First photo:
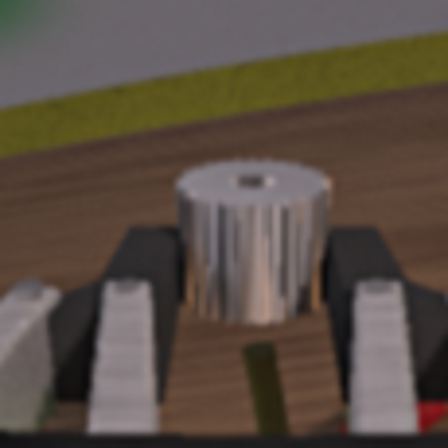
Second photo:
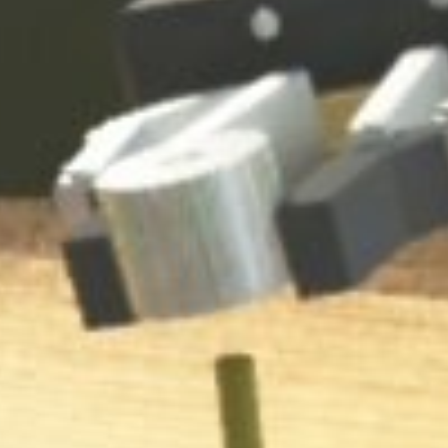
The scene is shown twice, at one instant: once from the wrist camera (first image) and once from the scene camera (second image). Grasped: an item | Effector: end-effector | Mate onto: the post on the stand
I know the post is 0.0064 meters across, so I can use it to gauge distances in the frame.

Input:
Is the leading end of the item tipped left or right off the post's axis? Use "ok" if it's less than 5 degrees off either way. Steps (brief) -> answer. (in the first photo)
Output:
Leading end at (253, 292)
20 mm back along its center line: (253, 190)
If it were straight, that would be at (234, 191)
The difference has a component of 18.8 px right
At about 5.66 px/mm, that's 18.8 / 5.66 = 3.3 mm
Its tail end leans asin(3.3 / 20) = 9° that way, so its leading end points left
Final answer: Left

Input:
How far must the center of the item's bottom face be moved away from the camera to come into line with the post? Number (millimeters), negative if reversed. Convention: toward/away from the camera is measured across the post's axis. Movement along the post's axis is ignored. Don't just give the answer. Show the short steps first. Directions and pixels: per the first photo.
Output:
The first photo: leading end at (253, 292), post at (258, 349)
The second photo: leading end at (218, 290), post at (233, 359)
Let g be the gap along the axis, d the offset away from the first photo's camera, and s the offset to the right in the first photo
s ≈ 1.0 mm
In the first photo it looks 10.6 mm out along the axis: 0.88 g + 0.48 d = 10.6
In the second photo it looks 11.0 mm out along the axis: 0.94 g - 0.32 d + 0.1 s = 11.0
Solving: g = 11.8 mm, d = 0.5 mm
Final answer: -0.5
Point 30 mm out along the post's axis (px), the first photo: (230, 203)
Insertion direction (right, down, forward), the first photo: [0.17, 0.91, 0.39]
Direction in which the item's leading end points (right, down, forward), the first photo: [0.00, 0.92, 0.39]
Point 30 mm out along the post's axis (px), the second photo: (213, 176)
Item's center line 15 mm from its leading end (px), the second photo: (192, 199)
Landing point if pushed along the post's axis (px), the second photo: (226, 361)
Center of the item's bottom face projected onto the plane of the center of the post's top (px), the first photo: (263, 346)

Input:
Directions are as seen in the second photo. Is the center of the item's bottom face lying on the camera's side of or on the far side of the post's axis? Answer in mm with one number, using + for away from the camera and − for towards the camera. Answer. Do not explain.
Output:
-0.3
